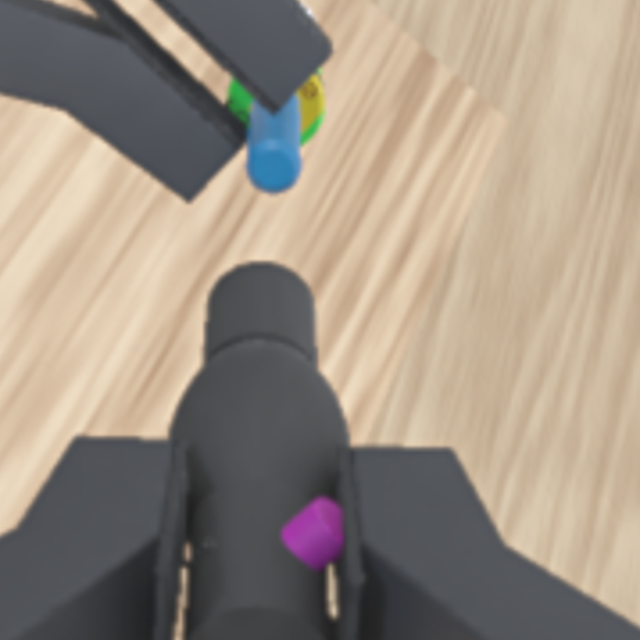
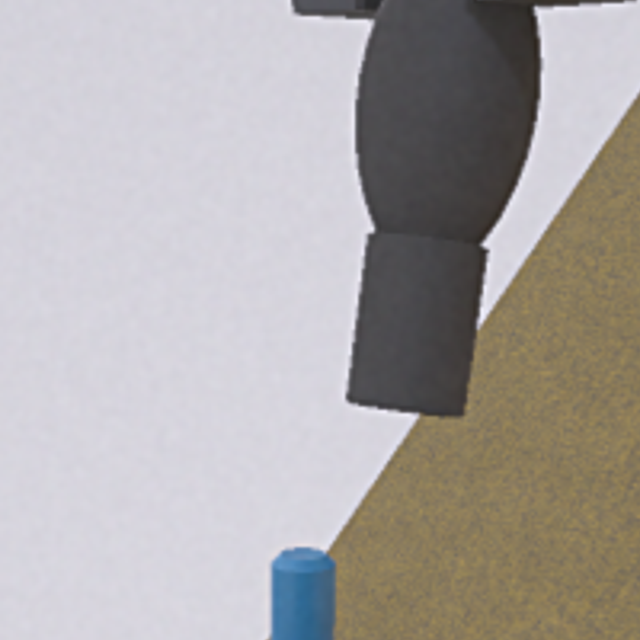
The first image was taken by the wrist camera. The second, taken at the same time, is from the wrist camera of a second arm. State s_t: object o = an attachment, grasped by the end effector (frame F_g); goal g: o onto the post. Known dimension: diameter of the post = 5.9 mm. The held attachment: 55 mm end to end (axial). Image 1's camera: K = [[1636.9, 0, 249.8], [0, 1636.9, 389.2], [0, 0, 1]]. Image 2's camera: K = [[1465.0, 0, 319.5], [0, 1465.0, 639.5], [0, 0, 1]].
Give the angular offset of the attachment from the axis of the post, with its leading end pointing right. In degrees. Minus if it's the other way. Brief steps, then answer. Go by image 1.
Leading end at [260, 308]
50 mm back along its center line: [256, 624]
If it were straight, that would be at [250, 522]
The difference has a component of 5.9 px right
At about 13.78 px/mm, that's 5.9 / 13.78 = 0.4 mm
Its back end leans asin(0.4 / 50) = 0° that way
Answer: 0

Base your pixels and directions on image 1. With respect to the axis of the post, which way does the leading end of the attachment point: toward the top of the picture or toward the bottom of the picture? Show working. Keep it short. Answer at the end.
Leading end at [260, 308]
50 mm back along its center line: [256, 624]
If it were straight, that would be at [250, 522]
The difference has a component of 107.5 px toward the bottom of the picture
At about 12.36 px/mm, that's 107.5 / 12.36 = 8.7 mm
Its back end leans asin(8.7 / 50) = 10° that way, so its leading end points toward the top of the picture
Answer: Up

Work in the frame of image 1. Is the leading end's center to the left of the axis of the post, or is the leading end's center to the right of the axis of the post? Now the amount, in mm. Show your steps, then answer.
Leading end at [260, 308], post at [273, 168]
Gap along the axis ≈ 11.6 mm
Pushed straight on, it lands at [262, 275]
Its miss has a component of 10.9 px left
Scale that way ≈ 9.49 px/mm
Offset = 10.9 / 9.49 = 1.1 mm
Answer: 1.1 mm left

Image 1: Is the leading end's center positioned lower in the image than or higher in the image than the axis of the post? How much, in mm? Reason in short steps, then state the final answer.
Leading end at [260, 308], post at [273, 168]
Gap along the axis ≈ 11.6 mm
Pushed straight on, it lands at [262, 275]
Its miss has a component of 106.6 px toward the bottom of the picture
Scale that way ≈ 9.23 px/mm
Offset = 106.6 / 9.23 = 11.5 mm
Answer: 11.5 mm lower

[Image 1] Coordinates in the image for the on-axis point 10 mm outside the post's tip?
[272, 191]

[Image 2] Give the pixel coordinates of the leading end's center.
[404, 410]

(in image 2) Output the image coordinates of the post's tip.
[303, 553]

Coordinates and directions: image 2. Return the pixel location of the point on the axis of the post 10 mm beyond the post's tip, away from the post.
[303, 442]

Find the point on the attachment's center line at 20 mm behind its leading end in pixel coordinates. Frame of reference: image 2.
[436, 183]

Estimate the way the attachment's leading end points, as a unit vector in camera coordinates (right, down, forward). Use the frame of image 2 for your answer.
[-0.13, 0.97, 0.20]

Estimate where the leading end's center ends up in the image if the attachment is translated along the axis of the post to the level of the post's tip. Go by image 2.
[401, 533]
